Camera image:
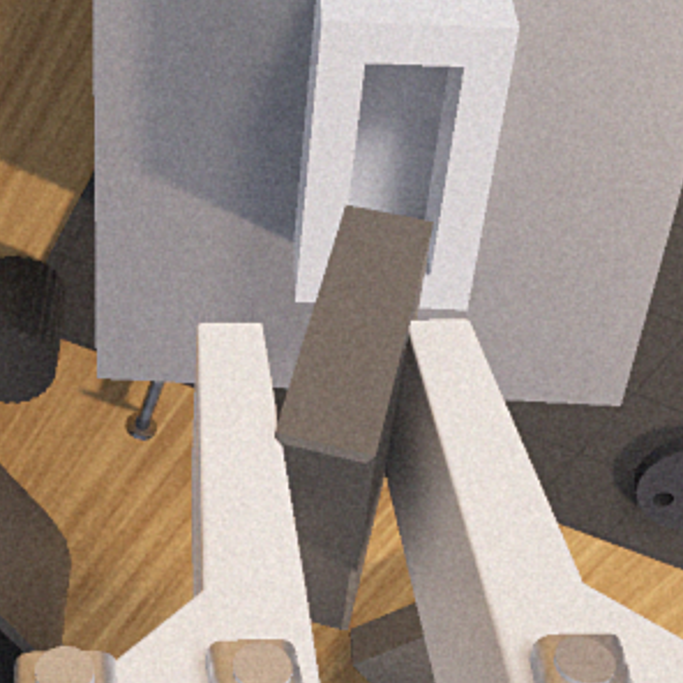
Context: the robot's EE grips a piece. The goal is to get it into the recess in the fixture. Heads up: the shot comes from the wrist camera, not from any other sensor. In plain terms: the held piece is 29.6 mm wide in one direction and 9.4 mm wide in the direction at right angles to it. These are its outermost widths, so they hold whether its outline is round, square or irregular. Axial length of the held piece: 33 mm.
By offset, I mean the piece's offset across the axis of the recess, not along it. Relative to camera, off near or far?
Far

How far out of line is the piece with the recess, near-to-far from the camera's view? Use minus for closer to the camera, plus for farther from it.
+0.8 mm

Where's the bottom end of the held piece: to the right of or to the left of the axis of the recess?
Left

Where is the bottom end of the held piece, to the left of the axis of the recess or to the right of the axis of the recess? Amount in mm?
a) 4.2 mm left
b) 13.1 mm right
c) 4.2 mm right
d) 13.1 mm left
a

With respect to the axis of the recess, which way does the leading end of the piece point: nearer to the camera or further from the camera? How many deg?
Nearer, 4°

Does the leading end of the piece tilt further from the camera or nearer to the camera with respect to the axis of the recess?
Nearer

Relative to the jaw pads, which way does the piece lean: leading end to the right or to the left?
Right

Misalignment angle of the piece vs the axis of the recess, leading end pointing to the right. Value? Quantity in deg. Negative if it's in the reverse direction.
15

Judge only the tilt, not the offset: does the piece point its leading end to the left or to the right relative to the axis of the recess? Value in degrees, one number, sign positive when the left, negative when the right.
-15

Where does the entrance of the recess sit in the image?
(399, 174)

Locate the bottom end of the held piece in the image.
(376, 304)

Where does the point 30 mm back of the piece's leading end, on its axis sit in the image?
(319, 515)

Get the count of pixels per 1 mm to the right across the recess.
8.2

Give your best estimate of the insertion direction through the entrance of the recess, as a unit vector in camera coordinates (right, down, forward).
[0.08, -0.61, 0.79]

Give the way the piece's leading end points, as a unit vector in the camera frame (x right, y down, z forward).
[0.31, -0.67, 0.68]

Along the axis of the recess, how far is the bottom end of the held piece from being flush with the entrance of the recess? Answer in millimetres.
23.3 mm

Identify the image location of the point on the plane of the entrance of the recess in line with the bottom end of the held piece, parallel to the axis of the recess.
(365, 183)
